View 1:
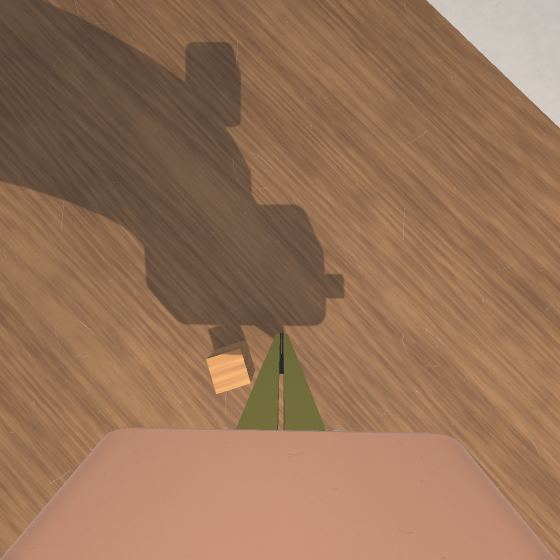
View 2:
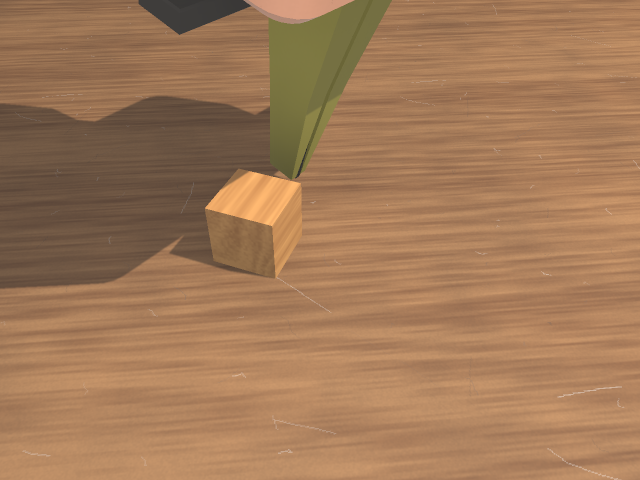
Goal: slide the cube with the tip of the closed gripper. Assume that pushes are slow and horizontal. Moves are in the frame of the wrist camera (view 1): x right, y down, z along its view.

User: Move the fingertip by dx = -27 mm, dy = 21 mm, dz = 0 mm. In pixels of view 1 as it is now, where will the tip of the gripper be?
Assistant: (245, 368)

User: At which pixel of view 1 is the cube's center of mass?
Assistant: (232, 364)

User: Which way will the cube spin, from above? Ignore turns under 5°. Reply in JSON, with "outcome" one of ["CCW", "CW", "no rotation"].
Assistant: {"outcome": "CW"}
